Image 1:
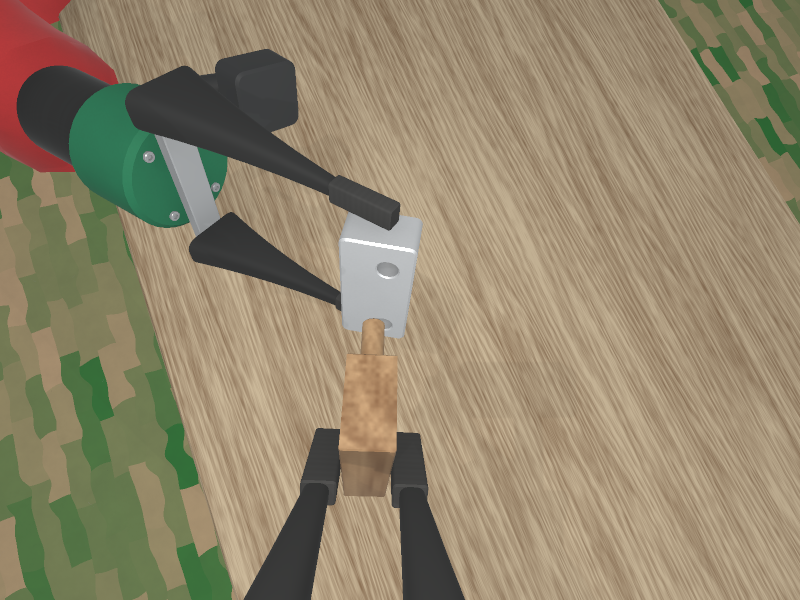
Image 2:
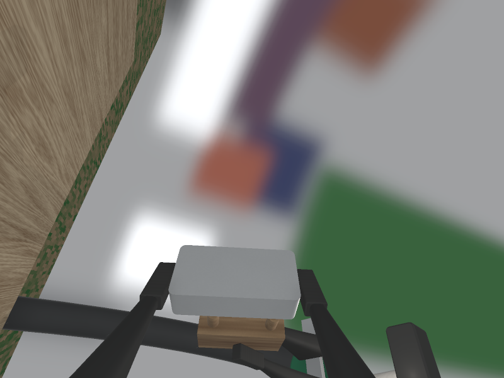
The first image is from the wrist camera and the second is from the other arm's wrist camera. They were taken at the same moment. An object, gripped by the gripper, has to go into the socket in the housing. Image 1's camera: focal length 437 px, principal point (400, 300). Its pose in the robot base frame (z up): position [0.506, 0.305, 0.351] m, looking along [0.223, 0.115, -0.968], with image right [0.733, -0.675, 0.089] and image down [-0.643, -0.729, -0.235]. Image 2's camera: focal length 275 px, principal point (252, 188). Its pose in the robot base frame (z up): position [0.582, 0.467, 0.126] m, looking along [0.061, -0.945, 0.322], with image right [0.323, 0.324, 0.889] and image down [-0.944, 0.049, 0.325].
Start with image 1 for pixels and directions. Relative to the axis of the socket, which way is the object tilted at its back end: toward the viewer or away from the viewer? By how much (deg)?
1° away
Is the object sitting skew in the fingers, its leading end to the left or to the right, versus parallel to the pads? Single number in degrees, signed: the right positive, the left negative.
-1
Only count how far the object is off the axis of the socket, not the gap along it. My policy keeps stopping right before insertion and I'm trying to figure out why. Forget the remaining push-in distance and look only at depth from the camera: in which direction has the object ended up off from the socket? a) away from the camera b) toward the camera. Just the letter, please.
b
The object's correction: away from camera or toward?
Away from the camera.
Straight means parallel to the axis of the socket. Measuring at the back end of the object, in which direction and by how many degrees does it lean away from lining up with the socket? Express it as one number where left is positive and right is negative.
-8°
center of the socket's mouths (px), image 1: (384, 299)
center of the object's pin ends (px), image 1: (372, 350)
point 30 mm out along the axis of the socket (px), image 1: (370, 364)
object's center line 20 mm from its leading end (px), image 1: (369, 404)
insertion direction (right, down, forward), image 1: [0.15, -0.78, 0.60]
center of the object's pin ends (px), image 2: (244, 313)
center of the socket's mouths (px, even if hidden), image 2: (233, 284)
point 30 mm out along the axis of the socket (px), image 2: (231, 314)
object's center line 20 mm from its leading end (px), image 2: (241, 326)
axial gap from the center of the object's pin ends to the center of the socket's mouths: 28 mm
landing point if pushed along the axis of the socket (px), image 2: (246, 284)
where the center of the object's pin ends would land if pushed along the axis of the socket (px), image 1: (385, 288)
